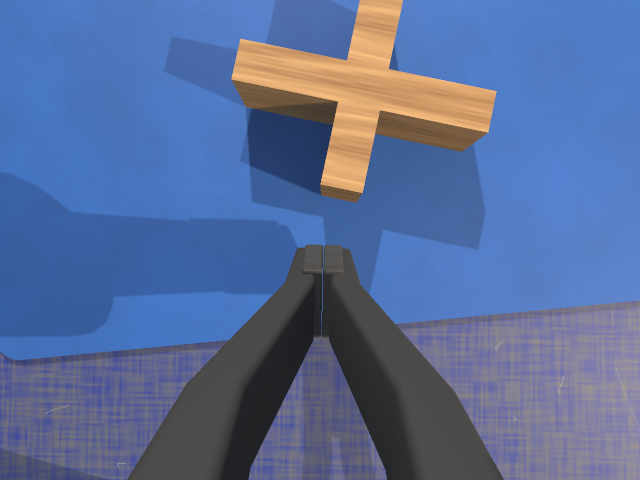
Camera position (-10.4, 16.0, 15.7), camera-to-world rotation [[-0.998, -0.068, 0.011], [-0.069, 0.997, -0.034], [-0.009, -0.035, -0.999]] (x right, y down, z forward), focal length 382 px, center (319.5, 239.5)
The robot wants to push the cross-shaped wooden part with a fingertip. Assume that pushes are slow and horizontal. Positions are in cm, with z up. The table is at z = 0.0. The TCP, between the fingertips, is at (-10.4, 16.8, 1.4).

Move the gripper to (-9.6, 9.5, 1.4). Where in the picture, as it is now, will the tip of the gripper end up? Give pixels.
(315, 82)

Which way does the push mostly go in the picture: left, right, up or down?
up

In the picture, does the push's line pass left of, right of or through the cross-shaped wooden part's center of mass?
Left of it

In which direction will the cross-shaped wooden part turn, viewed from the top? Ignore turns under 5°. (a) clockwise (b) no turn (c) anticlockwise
a

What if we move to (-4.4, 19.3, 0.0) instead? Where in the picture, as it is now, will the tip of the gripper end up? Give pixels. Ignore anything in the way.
(171, 325)

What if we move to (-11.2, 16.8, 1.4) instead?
(344, 278)

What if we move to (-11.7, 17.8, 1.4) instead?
(356, 305)
